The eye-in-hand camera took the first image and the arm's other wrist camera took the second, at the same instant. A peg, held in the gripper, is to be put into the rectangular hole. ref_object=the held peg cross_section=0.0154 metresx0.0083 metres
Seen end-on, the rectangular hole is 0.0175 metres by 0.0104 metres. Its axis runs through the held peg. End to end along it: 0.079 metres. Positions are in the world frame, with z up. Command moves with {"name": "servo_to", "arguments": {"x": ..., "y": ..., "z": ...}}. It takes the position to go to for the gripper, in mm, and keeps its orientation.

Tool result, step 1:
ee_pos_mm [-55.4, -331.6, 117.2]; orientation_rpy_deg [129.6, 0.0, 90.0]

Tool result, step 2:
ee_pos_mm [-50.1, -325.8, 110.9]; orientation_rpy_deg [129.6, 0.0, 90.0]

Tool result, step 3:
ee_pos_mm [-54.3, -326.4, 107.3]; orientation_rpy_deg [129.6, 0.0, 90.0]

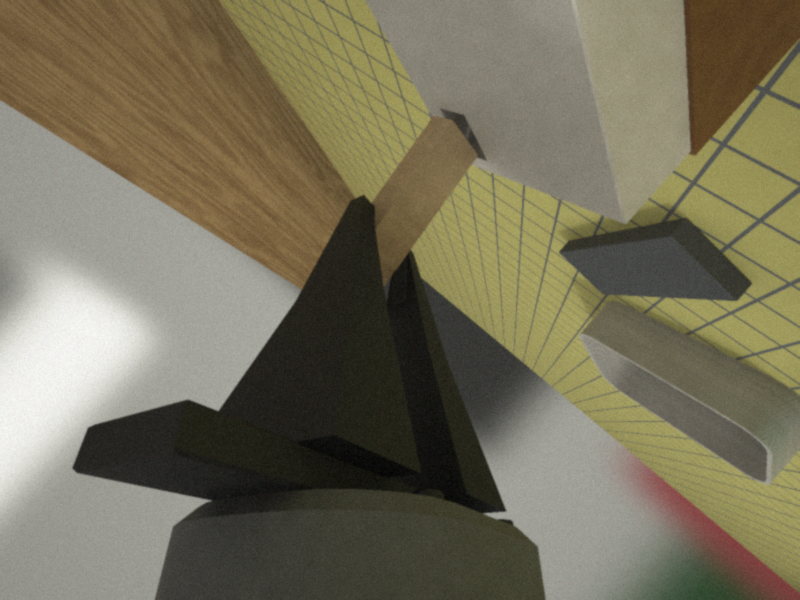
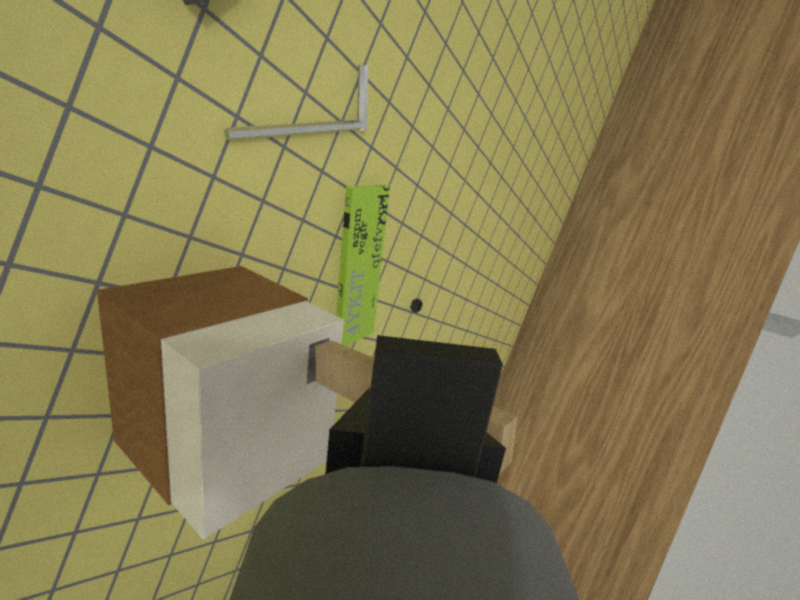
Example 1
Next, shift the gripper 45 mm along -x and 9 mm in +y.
{"name": "servo_to", "arguments": {"x": -99.3, "y": -317.4, "z": 107.3}}
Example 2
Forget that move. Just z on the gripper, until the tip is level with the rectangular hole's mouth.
{"name": "servo_to", "arguments": {"x": -54.3, "y": -326.4, "z": 106.1}}
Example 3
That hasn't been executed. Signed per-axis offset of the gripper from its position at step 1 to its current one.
[1.1, 5.2, -9.9]
